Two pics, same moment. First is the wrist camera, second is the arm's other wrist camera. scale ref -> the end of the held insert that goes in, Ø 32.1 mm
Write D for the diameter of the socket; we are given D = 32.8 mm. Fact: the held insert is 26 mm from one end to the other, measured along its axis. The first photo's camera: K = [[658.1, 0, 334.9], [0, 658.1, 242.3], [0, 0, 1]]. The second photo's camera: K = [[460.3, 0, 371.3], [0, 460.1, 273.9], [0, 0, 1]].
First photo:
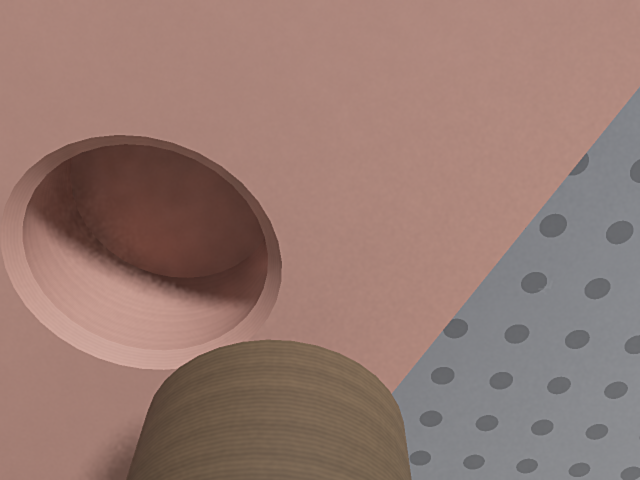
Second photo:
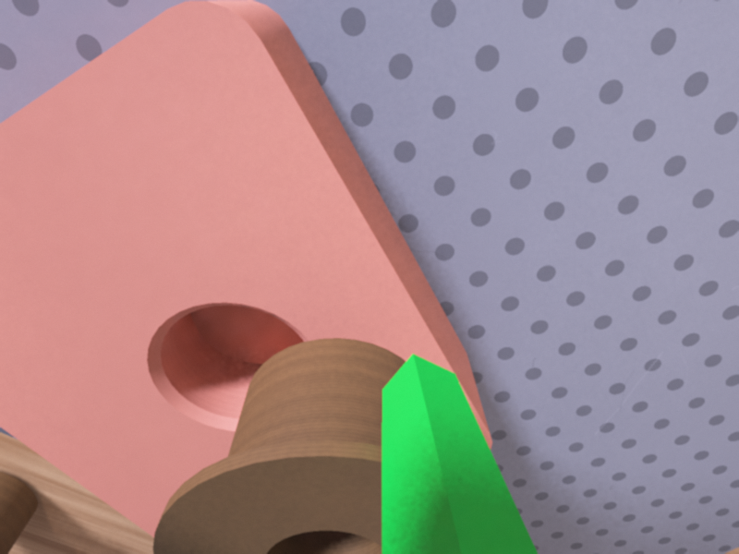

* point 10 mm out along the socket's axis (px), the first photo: (124, 310)
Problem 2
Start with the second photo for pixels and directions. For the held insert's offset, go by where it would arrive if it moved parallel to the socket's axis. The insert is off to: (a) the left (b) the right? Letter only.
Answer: b
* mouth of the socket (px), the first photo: (143, 264)
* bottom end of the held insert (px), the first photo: (276, 440)
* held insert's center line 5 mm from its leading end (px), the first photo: (273, 473)
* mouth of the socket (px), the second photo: (236, 373)
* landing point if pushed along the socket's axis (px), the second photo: (341, 349)
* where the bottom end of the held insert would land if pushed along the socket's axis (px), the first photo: (283, 353)
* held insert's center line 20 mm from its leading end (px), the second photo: (330, 518)
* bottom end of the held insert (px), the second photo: (337, 409)
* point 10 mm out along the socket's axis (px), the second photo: (223, 409)
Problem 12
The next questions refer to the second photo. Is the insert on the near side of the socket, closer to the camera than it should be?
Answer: Yes
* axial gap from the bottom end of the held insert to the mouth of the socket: 16.3 mm
